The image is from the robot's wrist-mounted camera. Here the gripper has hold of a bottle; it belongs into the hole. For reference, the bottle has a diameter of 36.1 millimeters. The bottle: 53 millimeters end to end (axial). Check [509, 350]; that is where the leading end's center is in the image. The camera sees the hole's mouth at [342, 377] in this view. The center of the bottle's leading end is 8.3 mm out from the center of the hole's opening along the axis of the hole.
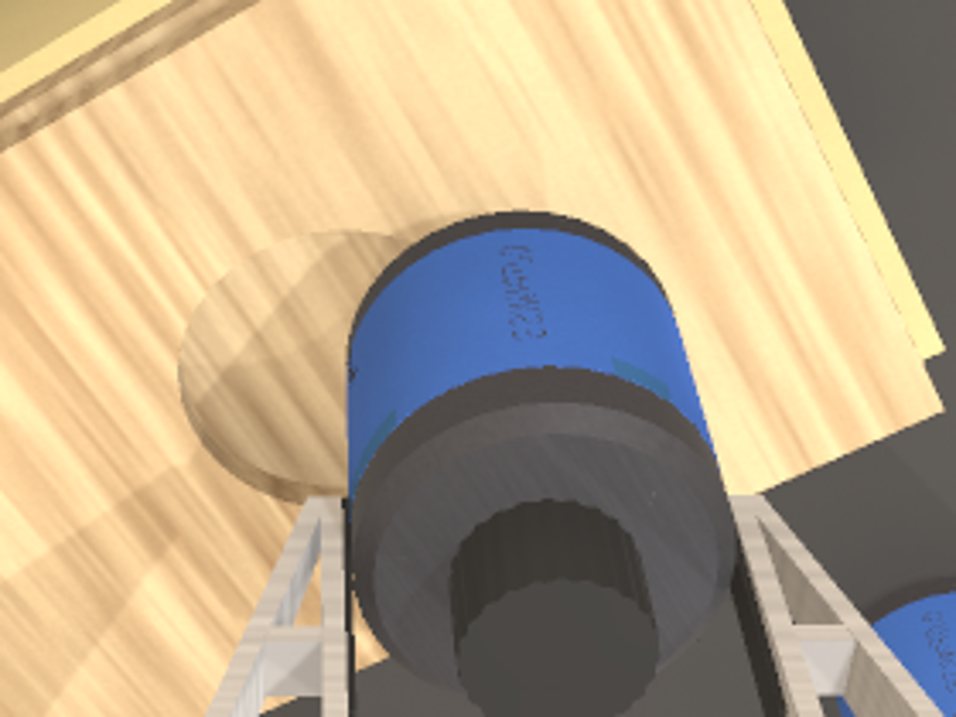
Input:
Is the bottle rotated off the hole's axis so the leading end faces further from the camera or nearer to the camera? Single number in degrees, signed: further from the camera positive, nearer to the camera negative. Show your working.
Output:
If it were straight, the bottle would be seen about 32° from end-on
It's seen about 31° from end-on
Its rear end leans 32 - 31 = 1° nearer to the camera, so its leading end points further from the camera
=> +1

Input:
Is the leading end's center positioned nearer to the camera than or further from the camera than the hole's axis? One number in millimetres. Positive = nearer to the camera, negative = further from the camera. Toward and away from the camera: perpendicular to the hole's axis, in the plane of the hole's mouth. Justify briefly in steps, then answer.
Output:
Leading end at [509, 350], hole at [342, 377]
Gap along the axis ≈ 8.3 mm
Pushed straight in, it lands at [503, 311]
Its miss has a component of 49.9 px nearer to the camera
Scale that way ≈ 7.44 px/mm
Offset = 49.9 / 7.44 = 6.7 mm
=> +6.7

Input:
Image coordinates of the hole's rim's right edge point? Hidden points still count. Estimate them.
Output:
[507, 361]

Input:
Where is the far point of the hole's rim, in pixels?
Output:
[358, 508]

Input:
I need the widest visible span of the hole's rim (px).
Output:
329

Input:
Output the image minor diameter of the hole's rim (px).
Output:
277

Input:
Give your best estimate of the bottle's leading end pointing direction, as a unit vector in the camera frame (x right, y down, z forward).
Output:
[0.02, -0.61, 0.79]

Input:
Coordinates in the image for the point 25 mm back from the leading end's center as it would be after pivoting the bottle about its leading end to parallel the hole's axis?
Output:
[529, 483]
